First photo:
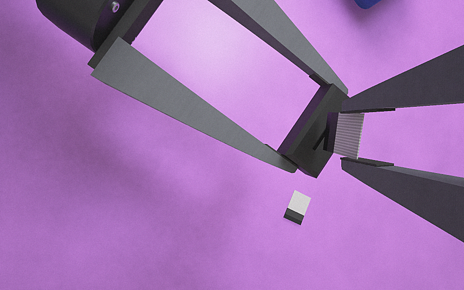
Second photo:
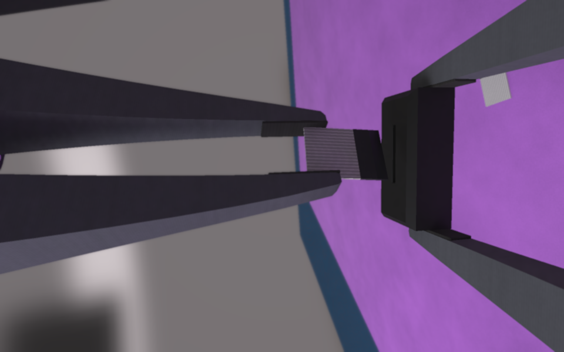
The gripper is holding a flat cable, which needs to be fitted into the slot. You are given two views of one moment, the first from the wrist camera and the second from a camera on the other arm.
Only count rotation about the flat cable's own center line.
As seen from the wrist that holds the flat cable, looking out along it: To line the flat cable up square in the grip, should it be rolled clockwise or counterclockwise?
Counterclockwise
